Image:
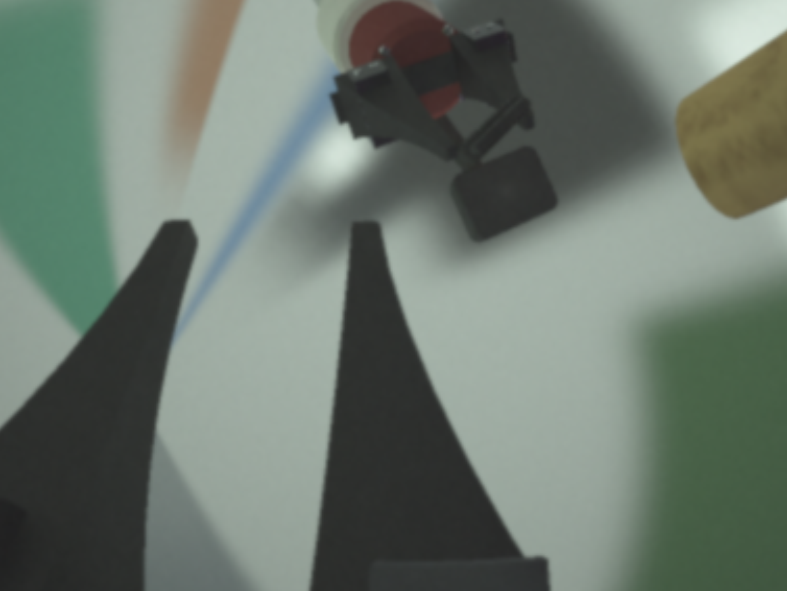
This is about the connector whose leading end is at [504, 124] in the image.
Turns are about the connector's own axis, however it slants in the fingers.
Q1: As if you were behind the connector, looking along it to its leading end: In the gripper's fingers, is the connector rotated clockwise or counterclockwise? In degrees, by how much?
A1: clockwise, 22 degrees
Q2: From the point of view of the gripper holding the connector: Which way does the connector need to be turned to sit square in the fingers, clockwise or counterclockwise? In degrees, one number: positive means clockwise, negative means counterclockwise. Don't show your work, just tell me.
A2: -22
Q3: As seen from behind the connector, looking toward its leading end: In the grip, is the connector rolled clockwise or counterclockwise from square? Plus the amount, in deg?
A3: clockwise, 22 degrees
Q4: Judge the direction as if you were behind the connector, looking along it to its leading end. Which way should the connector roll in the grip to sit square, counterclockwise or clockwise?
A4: counterclockwise
